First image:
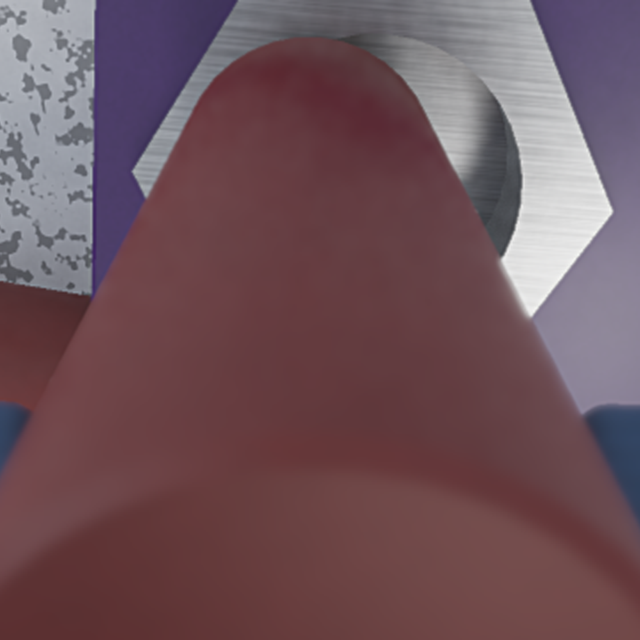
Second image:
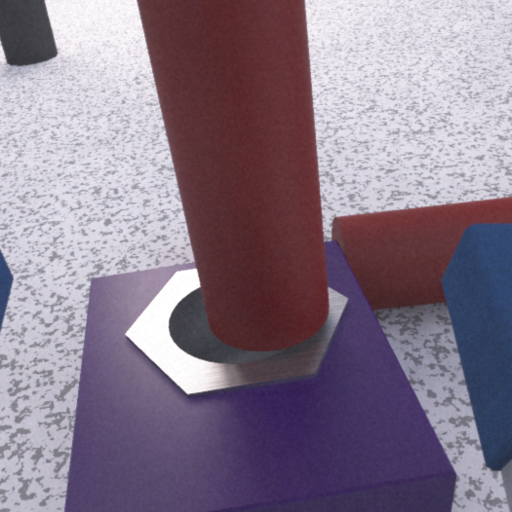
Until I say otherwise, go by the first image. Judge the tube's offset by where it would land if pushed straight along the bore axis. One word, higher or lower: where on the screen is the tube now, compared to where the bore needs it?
higher
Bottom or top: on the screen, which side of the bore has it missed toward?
top
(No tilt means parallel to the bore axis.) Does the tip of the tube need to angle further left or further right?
Further right
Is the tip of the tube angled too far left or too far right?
Too far left
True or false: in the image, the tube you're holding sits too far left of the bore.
True
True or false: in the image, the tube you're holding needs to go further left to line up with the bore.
False
